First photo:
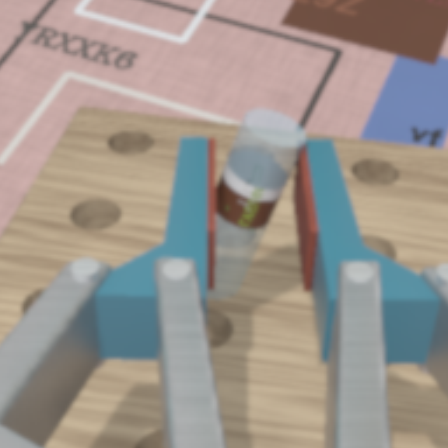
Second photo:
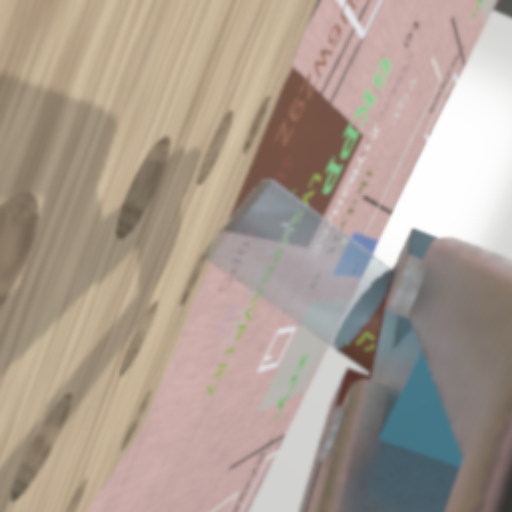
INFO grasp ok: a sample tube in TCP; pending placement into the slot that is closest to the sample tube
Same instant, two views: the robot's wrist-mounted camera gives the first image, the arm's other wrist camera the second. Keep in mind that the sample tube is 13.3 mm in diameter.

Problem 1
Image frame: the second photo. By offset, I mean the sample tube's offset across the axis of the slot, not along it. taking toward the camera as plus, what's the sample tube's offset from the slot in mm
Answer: -4.9 mm

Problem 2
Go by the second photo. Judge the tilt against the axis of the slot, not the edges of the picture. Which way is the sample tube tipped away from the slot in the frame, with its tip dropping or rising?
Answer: rising

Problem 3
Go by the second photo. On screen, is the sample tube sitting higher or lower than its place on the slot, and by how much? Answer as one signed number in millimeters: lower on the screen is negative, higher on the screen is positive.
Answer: +0.9 mm

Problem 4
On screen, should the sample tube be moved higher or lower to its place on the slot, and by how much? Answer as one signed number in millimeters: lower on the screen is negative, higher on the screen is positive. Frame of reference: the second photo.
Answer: -0.9 mm

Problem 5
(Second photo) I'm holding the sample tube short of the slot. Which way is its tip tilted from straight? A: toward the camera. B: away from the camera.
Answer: A

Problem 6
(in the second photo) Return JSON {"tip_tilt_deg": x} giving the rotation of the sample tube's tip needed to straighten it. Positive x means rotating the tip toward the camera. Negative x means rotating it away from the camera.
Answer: {"tip_tilt_deg": -7}

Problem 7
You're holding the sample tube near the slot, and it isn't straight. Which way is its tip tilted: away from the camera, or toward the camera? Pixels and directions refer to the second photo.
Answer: toward
